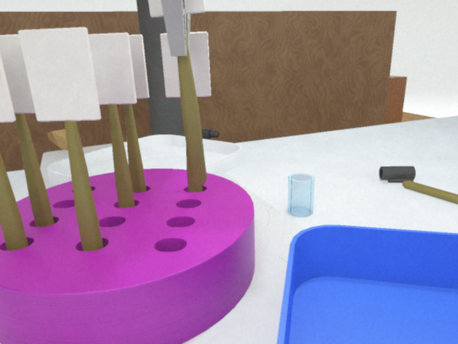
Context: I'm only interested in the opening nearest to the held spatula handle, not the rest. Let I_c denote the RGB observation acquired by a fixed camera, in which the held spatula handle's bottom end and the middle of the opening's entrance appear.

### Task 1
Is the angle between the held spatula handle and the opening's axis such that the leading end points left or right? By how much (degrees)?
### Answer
right, 3 degrees
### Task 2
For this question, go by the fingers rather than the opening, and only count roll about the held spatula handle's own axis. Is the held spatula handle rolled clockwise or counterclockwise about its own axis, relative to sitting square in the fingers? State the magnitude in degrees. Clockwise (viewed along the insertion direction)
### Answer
Unclear from this view: probably between 16 degrees clockwise and 14 degrees counterclockwise. I'd look again from closer, or from another side.
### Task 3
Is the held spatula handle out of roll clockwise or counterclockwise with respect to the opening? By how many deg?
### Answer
Hard to tell from this view: probably between 18 degrees clockwise and 11 degrees counterclockwise. I'd look again from closer, or from another side.
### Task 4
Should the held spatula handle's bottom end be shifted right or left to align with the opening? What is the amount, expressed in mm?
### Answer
left, 8.0 mm
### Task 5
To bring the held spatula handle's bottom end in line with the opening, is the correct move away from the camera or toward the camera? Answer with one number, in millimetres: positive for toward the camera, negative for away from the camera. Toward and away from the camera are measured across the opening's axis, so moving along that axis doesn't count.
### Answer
-1.2
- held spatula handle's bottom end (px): (199, 184)
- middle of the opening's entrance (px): (188, 203)
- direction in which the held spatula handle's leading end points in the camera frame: [0.09, 0.93, 0.34]
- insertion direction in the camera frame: [0.04, 0.95, 0.32]
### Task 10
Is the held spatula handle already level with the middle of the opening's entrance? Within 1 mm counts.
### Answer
no
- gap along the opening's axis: 13.0 mm
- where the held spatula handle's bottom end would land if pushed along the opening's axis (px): (201, 203)
